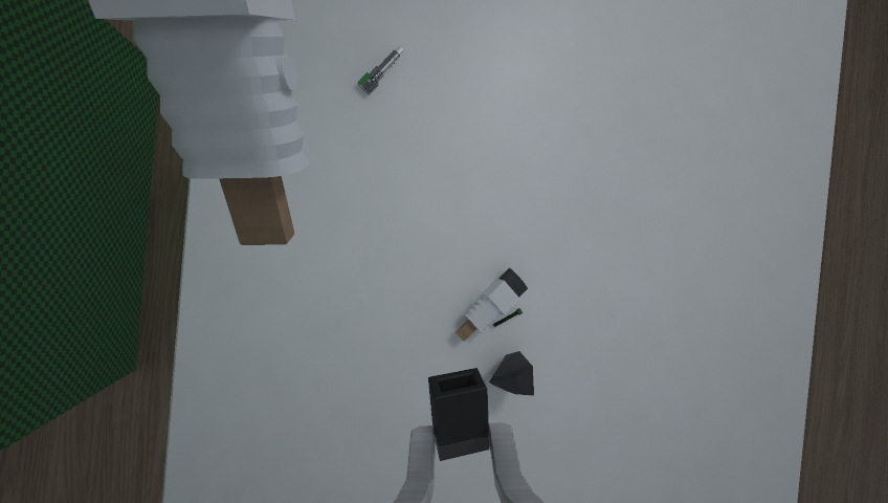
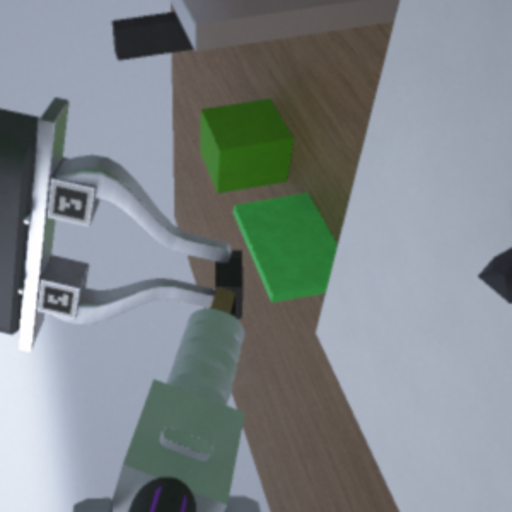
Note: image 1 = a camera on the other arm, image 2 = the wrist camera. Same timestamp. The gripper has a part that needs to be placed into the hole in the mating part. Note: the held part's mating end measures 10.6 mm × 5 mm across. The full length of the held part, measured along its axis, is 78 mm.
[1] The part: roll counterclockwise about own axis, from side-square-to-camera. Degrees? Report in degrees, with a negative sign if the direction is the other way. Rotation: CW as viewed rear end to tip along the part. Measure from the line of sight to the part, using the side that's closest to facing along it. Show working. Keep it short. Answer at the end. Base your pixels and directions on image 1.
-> Across its tip, its midline runs from (246, 240) to (290, 239)
Square to the camera, that would run from (244, 245) to (291, 235)
So it's rolled about 29° clockwise
So: -29
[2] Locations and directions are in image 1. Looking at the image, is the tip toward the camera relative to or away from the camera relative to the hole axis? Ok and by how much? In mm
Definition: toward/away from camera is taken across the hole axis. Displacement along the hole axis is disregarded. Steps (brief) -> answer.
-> Image 1: tip at (268, 240), hole at (456, 381)
Image 2: tip at (221, 303), hole at (228, 303)
Let g be the gap along the axis, d the offset away from image 1's camera, and s the offset to the right in image 1
s ≈ -42.6 mm
In image 1 it looks 33.2 mm out along the axis: 0.79 g + 0.6 d + 0.14 s = 33.2
In image 2 it looks -1.9 mm across the axis (right is positive): 1.0 d - 0.02 s = -1.9
Solving: g = 51.7 mm, d = -2.8 mm
So: Toward, 2.8 mm
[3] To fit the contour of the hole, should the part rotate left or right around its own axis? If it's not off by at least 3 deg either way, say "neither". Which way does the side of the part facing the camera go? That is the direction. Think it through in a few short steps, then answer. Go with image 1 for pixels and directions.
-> Across its tip, its midline runs from (246, 240) to (290, 239)
Matched to the hole, that would run from (244, 242) to (291, 237)
So it's rolled about 14° left
So: Right
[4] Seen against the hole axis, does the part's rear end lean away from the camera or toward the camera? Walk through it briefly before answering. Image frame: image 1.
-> If it were straight, the part would be seen about 76° from end-on
It's seen about 66° from end-on
Its rear end leans 76 - 66 = 10° toward the camera, so its tip points away from the camera
So: Toward
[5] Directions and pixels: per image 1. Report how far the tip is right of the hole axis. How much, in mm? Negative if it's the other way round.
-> -42.6
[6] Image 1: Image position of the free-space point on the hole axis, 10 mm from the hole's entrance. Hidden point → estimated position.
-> (454, 353)
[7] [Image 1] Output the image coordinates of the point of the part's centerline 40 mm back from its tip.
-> (213, 40)
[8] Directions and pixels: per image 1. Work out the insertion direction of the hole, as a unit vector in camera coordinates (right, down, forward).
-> [0.07, 0.94, 0.33]
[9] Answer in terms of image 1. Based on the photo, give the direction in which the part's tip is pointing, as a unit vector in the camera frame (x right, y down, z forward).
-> [0.02, 0.87, 0.48]
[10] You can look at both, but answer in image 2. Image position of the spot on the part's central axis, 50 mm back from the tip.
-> (178, 456)
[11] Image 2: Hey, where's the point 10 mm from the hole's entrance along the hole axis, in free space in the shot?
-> (228, 320)
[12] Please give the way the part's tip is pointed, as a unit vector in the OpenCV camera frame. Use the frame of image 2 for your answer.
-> [0.30, -0.53, 0.80]
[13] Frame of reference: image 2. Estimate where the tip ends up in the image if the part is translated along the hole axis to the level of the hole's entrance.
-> (221, 205)
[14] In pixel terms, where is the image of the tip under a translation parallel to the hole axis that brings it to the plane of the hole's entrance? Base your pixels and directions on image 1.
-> (309, 420)
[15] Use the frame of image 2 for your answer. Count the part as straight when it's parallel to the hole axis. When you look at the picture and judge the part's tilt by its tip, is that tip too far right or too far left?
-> The tip is too far right.
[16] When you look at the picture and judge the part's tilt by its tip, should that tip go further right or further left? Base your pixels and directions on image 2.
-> The tip should go further left.
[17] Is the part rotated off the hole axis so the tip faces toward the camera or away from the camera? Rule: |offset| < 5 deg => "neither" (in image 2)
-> neither
